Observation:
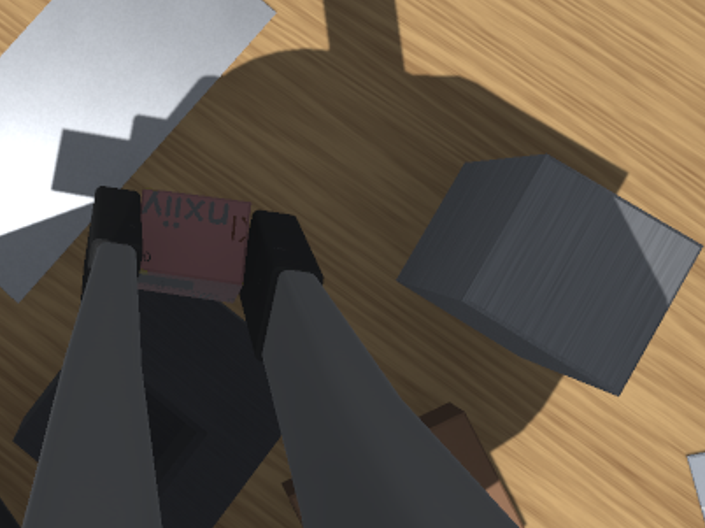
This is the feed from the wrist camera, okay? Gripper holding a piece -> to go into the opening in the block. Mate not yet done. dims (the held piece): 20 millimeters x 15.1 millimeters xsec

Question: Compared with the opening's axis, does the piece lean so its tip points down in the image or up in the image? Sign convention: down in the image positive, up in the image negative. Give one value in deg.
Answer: +12
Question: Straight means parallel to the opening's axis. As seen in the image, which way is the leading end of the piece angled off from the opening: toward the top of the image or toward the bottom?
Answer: bottom
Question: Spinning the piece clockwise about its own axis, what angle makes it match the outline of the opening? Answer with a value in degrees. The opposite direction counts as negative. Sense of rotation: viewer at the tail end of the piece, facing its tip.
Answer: +30
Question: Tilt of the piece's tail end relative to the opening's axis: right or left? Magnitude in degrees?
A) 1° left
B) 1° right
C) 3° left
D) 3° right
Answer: C
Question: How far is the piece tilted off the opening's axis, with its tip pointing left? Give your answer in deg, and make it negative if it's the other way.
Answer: -3
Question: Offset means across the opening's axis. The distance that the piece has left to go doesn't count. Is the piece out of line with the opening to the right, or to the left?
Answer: right
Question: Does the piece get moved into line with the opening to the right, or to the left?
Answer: left
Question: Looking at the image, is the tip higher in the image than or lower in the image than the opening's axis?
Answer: Higher
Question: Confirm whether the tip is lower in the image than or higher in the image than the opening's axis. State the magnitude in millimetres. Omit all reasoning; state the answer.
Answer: 37.3 mm higher
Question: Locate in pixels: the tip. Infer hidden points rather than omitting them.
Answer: [189, 260]
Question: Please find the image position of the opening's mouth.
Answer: [133, 433]
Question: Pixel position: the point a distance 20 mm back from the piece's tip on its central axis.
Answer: [190, 245]
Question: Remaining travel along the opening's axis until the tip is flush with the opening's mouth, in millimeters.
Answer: Hard to tell from nearly end-on: probably 0 to 17 mm. A look from the side would settle it.
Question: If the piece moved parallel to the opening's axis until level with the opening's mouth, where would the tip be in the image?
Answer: [187, 258]
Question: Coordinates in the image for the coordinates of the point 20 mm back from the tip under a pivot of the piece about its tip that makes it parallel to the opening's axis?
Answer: [195, 266]
